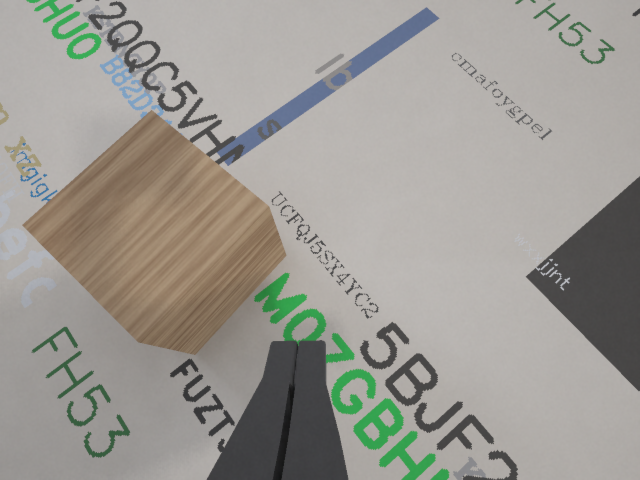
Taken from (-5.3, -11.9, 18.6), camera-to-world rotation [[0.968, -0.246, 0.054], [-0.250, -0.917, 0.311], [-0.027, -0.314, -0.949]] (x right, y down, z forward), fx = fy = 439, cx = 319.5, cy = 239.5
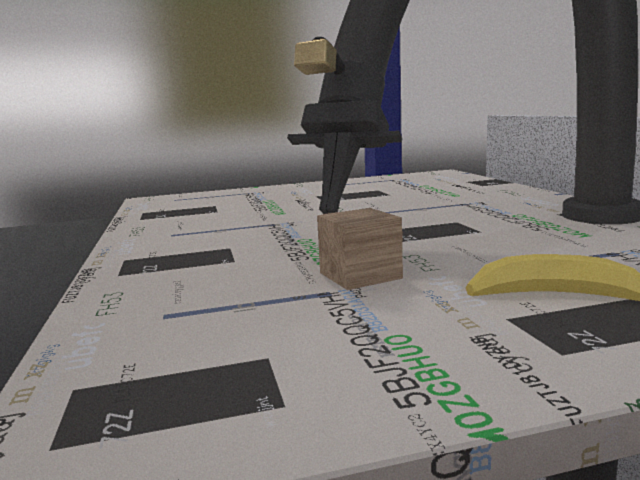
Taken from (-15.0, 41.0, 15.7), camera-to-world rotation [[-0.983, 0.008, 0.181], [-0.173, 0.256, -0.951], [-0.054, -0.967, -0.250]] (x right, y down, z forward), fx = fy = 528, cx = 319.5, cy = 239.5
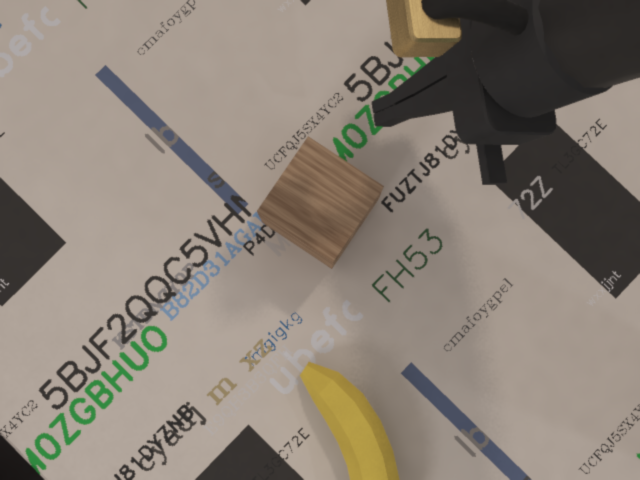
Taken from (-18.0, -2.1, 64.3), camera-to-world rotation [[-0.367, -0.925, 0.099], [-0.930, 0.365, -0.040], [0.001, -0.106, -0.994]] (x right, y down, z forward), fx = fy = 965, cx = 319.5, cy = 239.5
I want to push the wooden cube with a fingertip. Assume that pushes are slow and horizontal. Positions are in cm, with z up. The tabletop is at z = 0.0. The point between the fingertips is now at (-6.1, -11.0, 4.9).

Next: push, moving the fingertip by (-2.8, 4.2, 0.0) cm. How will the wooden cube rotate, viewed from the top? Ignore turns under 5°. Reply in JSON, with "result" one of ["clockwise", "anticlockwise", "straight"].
{"result": "straight"}

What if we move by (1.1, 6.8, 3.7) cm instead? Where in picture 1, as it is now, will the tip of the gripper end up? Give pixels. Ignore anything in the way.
(268, 92)

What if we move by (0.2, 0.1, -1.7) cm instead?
(306, 359)
